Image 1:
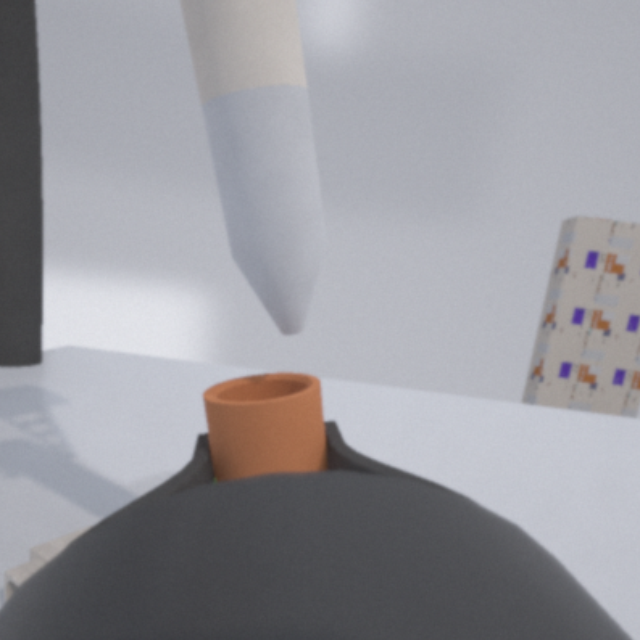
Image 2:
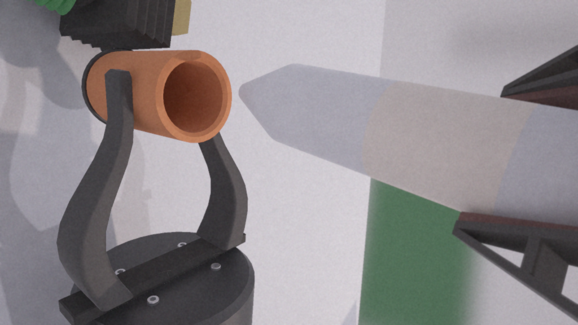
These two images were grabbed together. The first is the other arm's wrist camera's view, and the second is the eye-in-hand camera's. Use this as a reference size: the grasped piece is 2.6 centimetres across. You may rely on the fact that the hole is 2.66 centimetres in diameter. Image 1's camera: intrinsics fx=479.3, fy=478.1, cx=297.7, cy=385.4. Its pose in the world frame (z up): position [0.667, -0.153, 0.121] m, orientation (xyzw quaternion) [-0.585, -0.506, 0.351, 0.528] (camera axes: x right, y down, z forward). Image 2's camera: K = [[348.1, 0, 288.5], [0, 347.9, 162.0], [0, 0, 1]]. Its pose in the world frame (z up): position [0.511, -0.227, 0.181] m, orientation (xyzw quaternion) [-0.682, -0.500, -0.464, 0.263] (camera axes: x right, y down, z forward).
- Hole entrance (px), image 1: [262, 386]
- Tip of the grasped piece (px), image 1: [292, 331]
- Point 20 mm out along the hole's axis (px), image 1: [254, 317]
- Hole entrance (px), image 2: [197, 97]
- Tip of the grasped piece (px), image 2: [245, 91]
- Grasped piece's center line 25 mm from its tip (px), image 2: [295, 105]
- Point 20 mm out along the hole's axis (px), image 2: [234, 102]
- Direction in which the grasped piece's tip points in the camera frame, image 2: [-0.72, -0.30, 0.62]
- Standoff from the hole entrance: 14.5 mm
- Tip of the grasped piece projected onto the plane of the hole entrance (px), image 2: [219, 89]
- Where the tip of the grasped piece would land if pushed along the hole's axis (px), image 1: [297, 380]
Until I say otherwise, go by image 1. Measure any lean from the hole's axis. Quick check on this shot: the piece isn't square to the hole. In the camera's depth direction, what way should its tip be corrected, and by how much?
Toward the camera, 7°
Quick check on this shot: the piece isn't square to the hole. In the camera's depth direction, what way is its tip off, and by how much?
Away from the camera, 7°
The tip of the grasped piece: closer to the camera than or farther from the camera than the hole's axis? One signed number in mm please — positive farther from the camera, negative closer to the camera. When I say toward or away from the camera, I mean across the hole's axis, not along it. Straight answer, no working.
3.0
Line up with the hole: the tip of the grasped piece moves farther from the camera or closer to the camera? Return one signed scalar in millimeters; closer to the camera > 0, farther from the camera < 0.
3.0
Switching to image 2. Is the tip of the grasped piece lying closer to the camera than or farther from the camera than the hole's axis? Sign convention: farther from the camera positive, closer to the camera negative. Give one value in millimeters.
10.2
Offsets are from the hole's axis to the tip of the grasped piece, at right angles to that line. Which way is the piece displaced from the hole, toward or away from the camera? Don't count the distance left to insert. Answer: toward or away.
away
